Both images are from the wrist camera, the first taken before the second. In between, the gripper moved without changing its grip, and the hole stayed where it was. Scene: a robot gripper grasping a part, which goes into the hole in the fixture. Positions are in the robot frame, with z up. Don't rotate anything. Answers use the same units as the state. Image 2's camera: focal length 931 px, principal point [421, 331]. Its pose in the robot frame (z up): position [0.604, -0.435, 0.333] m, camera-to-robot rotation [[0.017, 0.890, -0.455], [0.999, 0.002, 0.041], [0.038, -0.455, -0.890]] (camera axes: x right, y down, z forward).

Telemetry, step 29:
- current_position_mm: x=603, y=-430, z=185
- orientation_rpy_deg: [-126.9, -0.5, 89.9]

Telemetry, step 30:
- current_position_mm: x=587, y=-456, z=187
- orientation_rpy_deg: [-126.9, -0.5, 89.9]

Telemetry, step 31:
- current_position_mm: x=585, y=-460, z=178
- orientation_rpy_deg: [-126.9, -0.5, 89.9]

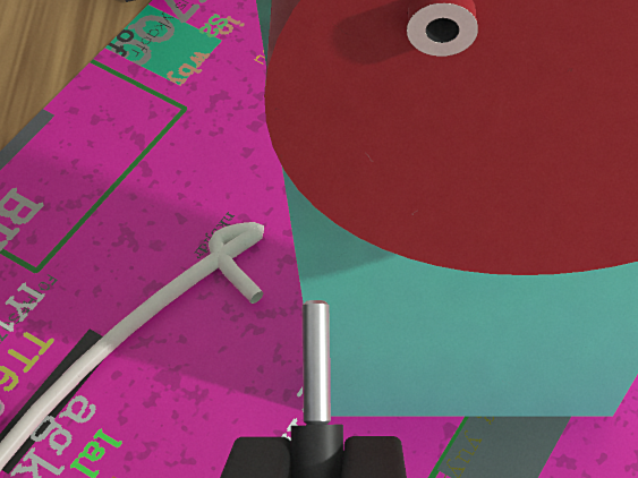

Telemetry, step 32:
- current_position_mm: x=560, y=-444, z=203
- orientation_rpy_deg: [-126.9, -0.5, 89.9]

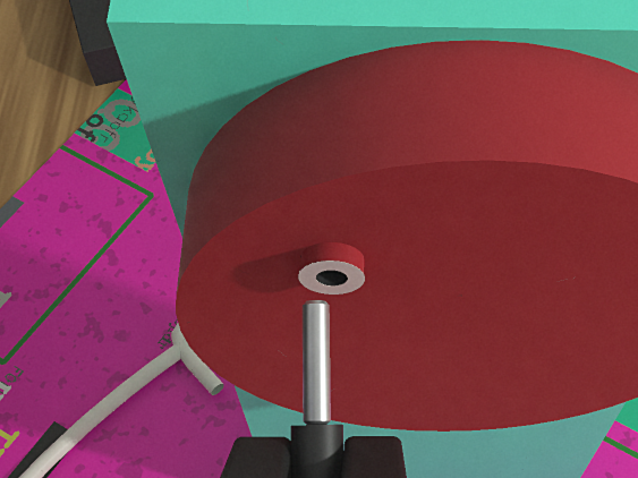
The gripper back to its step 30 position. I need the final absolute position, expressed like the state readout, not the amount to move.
x=587, y=-456, z=187
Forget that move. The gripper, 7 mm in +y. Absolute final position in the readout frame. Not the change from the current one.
x=560, y=-437, z=203
